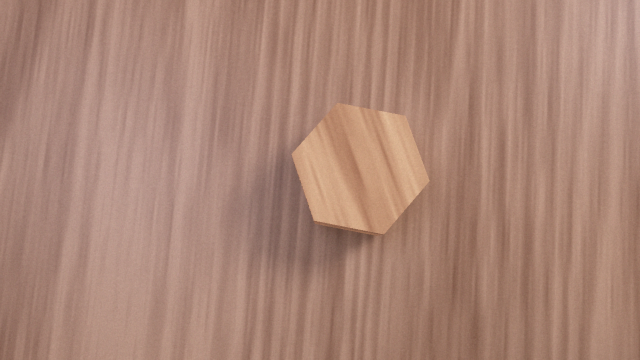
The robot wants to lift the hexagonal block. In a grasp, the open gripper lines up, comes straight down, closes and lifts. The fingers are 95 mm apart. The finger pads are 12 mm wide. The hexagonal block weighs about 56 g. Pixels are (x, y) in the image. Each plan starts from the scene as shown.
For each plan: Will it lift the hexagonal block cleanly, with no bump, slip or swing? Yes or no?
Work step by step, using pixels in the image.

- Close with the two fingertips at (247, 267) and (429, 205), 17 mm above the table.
Way in: clear.
The fingers overlap it by 15 mm from their tips.
They only catch its edge, so the first finger pushes it aside.
Answer: No

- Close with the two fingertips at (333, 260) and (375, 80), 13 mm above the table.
Way in: clear.
The fingers overlap it by 19 mm from their tips.
Width at the pads: 57 mm
Once gripped, the pads press on it head-on.
Weight: about 56 g
Center of mass: (357, 172), 2 mm horizontally from the middle of where it's gripped
The pads can hold that.
Answer: Yes

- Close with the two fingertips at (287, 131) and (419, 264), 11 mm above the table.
Way in: clear.
The fingers overlap it by 21 mm from their tips.
Width at the pads: 58 mm
Once gripped, the pads press on it head-on.
Weight: about 56 g
Center of mass: (357, 172), 10 mm horizontally from the middle of where it's gripped
The pads can hold that.
Answer: Yes

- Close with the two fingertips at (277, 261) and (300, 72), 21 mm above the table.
Way in: clear.
The fingers overlap it by 12 mm from their tips.
They meet a corner or a slope.
That's too steep for friction to hold.
Answer: No

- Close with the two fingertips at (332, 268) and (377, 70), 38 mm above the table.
Way in: clear.
Between the pads: nothing. They close 6 mm short of it.
Answer: No

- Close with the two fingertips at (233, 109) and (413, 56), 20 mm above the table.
Way in: clear.
Between the pads: nothing. They close 9 mm to the side of it.
Answer: No
